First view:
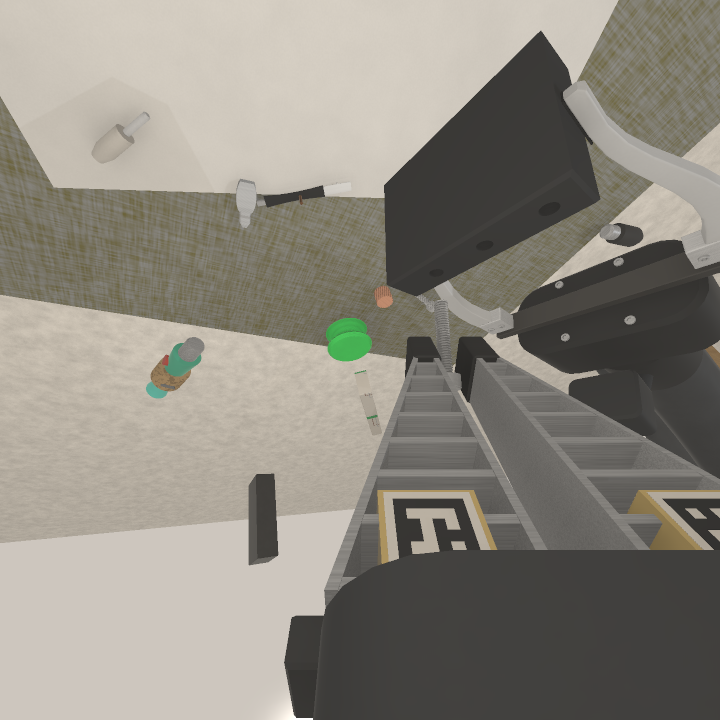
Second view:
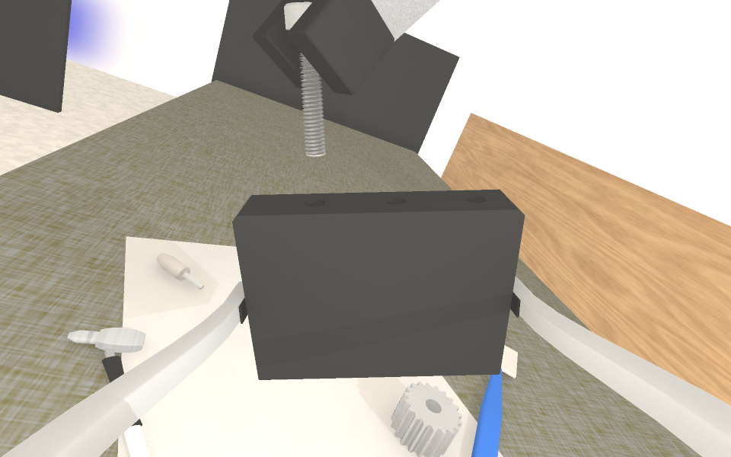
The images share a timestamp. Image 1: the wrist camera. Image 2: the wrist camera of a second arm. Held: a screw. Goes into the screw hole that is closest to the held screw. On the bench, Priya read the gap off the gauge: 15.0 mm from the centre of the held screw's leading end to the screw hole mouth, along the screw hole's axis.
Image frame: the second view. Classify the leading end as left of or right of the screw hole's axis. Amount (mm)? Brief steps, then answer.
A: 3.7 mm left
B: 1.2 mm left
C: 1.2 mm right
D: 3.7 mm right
Leading end at (315, 154), screw hole at (315, 202)
Gap along the axis ≈ 15.0 mm
Pushed straight in, it lands at (319, 202)
Its miss has a component of 3.8 px right
Scale that way ≈ 3.28 px/mm
Offset = 3.8 / 3.28 = 1.2 mm
Answer: C
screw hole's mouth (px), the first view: (436, 273)
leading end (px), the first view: (440, 302)
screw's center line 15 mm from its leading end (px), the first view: (442, 334)
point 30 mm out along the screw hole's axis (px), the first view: (441, 335)
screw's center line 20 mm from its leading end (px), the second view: (311, 81)
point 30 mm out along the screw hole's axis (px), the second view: (307, 100)
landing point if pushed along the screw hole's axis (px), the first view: (438, 271)
